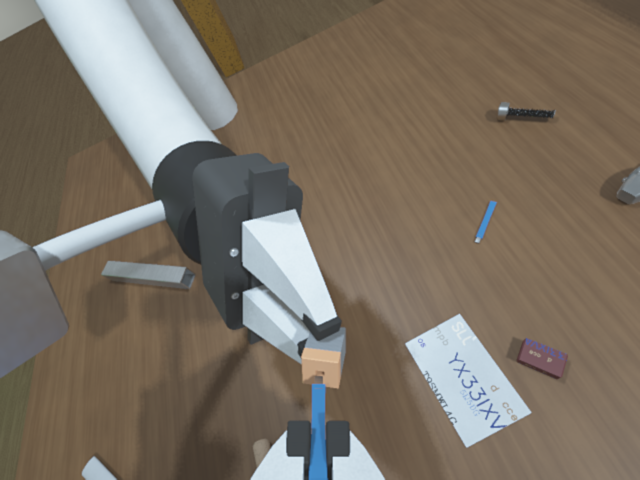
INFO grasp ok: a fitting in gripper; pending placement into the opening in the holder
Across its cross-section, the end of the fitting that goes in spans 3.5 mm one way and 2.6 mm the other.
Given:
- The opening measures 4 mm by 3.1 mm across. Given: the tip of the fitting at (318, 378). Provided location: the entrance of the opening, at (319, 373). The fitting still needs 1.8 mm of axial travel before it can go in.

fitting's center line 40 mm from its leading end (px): (318, 456)
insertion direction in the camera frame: [0.20, -0.42, 0.89]
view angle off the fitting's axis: 37 degrees
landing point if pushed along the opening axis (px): (319, 375)

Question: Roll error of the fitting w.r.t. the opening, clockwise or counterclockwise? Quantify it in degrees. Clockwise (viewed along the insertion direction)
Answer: Hard to tell from this view: probably between 8 degrees clockwise and 33 degrees counterclockwise. I'd look again from closer, or from another side.

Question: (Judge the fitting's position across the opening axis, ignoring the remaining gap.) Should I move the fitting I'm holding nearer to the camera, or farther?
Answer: I should move it nearer.

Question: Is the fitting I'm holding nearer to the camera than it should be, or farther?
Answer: It's farther than it should be.

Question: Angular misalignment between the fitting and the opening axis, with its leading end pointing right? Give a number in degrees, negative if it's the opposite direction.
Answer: -9

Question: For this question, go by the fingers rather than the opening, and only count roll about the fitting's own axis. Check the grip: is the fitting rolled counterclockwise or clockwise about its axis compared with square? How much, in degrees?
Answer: Unclear from this view: probably between 32 degrees clockwise and 8 degrees counterclockwise. A closer look or another angle would help.

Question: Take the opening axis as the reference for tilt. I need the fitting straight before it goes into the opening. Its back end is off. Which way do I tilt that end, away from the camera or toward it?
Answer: Away from the camera.

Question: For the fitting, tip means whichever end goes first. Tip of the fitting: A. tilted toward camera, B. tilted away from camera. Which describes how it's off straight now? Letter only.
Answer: B

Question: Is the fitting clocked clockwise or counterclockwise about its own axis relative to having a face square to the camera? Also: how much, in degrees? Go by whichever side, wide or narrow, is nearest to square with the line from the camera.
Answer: Hard to tell from this view: probably between 5 degrees clockwise and 35 degrees counterclockwise. A closer look or another angle would help.
